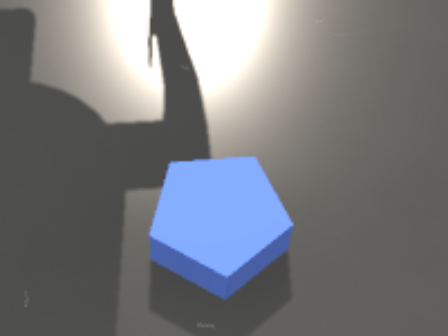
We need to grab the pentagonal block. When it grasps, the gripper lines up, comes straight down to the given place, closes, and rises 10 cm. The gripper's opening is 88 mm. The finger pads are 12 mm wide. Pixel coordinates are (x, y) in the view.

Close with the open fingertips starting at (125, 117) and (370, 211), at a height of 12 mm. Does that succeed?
No
